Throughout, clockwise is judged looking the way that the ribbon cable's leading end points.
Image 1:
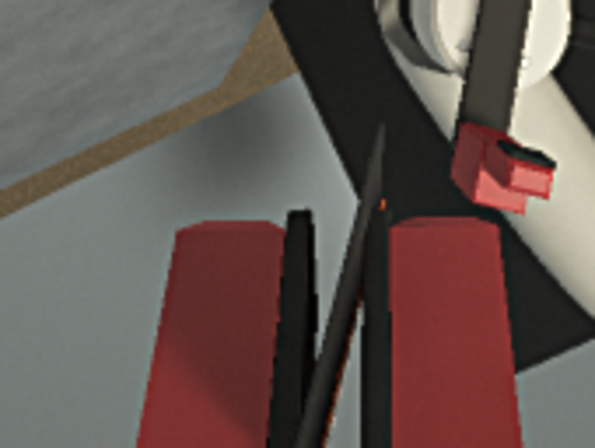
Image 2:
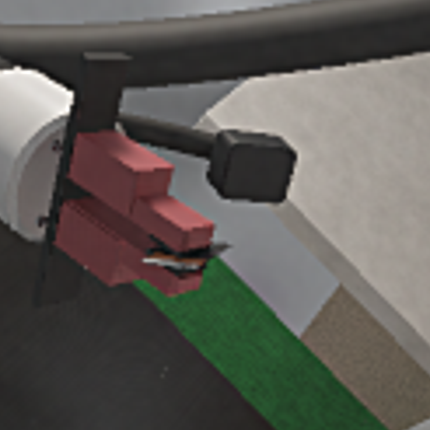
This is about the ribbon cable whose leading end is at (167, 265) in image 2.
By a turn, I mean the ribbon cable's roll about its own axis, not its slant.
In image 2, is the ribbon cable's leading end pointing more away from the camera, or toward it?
Toward
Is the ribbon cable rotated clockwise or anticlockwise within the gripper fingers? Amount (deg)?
Clockwise, 16°
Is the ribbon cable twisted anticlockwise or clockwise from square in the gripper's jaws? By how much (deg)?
Clockwise, 16°
